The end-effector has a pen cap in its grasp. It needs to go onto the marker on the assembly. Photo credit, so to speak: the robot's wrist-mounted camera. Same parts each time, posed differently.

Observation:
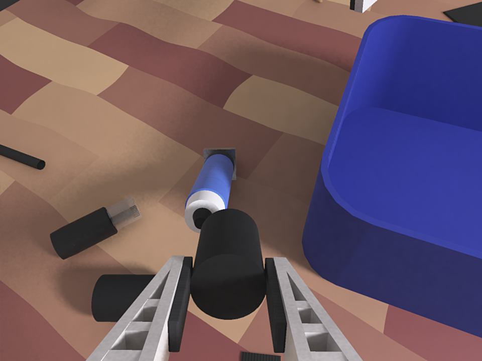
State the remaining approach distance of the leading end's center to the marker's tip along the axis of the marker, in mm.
3 mm

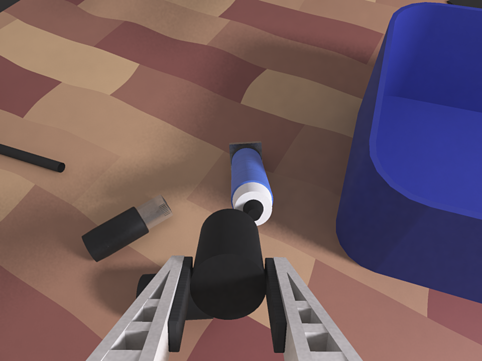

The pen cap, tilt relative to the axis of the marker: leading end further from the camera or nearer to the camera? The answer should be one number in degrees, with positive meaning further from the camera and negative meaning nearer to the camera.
0

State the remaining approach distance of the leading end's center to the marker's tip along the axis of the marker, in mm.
3 mm

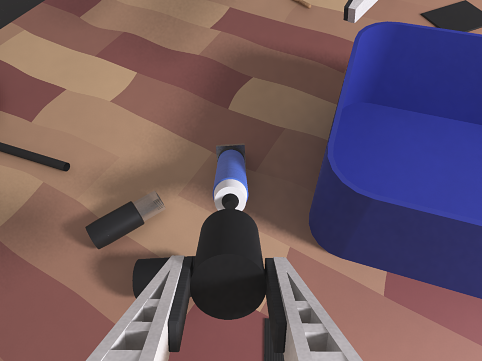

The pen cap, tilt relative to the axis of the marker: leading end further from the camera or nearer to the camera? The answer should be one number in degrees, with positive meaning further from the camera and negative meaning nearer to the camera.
0

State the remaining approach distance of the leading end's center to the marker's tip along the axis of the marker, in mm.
28 mm
